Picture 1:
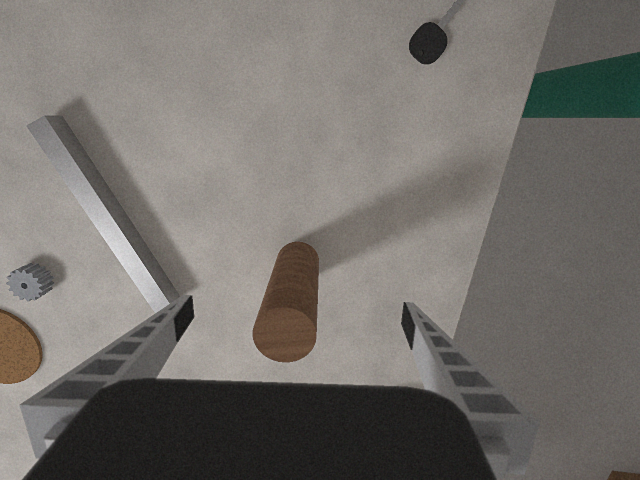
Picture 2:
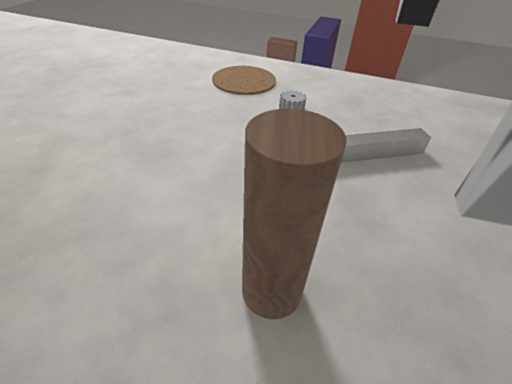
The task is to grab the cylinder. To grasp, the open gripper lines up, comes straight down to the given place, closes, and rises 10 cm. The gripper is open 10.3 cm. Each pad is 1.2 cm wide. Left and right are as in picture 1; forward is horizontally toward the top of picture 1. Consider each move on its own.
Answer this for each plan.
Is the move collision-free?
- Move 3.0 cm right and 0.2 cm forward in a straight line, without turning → Yes
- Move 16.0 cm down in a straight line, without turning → No
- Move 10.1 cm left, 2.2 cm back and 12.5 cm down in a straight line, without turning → No
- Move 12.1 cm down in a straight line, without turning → No
